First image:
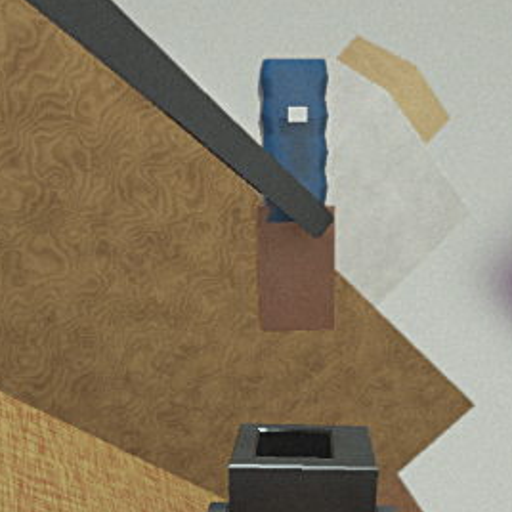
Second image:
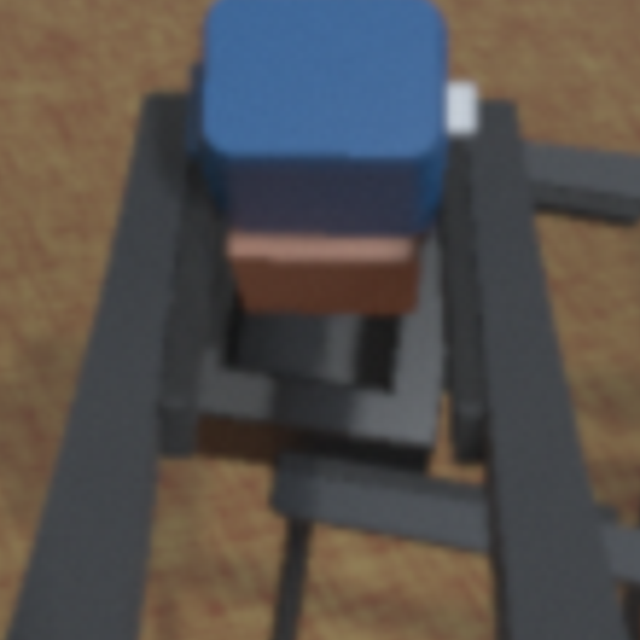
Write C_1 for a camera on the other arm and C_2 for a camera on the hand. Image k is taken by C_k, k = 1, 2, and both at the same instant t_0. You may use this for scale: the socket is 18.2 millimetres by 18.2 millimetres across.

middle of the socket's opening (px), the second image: (316, 293)
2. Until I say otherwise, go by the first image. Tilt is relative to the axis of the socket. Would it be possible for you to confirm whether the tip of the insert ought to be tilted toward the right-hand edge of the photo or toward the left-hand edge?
It ought to be tilted toward the left-hand edge.
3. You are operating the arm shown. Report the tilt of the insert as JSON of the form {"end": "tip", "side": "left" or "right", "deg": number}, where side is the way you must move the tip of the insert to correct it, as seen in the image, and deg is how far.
{"end": "tip", "side": "left", "deg": 1.7}
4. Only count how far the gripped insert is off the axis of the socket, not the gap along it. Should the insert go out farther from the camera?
Yes
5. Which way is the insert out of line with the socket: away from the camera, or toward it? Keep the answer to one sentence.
It is out of line toward the camera.
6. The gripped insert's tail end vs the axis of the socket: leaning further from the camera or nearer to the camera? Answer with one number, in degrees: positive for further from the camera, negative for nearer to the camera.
1.2
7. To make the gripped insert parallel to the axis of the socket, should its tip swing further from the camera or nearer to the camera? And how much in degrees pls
1.2 degrees further
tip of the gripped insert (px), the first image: (294, 324)
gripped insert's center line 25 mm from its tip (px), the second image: (328, 166)
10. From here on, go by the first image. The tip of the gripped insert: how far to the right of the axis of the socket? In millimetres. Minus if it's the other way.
-0.3
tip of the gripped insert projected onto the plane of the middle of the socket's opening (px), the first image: (292, 444)
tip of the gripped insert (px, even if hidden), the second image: (333, 231)
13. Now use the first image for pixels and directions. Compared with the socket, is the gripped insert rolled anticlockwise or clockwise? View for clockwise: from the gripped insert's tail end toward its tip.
anticlockwise
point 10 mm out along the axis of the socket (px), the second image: (317, 272)
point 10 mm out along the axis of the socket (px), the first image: (294, 403)
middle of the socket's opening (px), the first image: (294, 442)
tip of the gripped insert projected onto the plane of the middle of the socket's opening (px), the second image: (330, 298)
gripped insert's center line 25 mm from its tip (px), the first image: (293, 208)
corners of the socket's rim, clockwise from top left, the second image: (247, 202), (409, 224), (388, 388), (221, 363)
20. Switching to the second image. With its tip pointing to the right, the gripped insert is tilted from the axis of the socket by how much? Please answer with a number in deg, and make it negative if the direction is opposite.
1.4
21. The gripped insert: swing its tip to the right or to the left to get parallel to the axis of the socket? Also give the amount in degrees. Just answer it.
1.4 degrees left
